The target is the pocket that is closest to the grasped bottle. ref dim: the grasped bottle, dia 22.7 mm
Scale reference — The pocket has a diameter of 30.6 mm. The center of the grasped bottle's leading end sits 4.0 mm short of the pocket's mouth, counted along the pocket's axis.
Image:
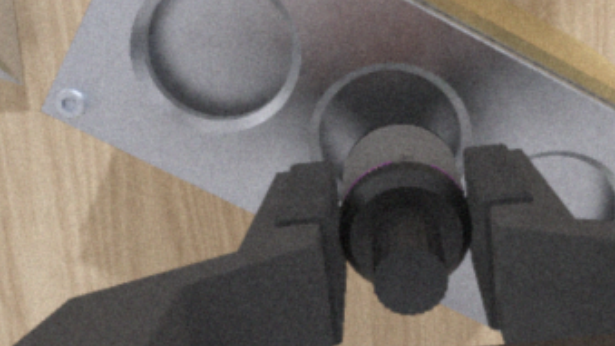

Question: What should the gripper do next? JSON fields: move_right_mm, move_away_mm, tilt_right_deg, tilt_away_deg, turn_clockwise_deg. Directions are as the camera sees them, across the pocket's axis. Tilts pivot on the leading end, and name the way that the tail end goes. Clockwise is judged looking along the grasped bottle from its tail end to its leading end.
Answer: {"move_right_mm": -1.6, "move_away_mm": -4.6, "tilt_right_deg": 0, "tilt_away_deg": 0, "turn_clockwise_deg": 0}
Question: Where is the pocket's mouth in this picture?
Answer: [390, 142]
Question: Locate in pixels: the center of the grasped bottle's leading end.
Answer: [399, 170]
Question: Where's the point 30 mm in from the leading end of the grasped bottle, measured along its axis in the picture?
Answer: [407, 252]
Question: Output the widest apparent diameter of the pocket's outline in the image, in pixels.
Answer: 146 px
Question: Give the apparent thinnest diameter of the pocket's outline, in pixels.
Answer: 135 px
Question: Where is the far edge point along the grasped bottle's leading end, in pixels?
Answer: [402, 211]
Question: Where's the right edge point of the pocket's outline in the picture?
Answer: [462, 137]
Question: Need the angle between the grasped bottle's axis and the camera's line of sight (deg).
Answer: 25.5°
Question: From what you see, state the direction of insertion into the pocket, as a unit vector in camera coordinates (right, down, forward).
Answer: [-0.01, -0.21, 0.98]
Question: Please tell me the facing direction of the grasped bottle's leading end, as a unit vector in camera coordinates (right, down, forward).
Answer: [-0.02, -0.21, 0.98]
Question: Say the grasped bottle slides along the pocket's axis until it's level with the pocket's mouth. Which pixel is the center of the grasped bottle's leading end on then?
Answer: [399, 161]
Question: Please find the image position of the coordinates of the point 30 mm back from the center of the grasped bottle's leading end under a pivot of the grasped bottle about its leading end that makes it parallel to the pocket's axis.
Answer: [406, 253]
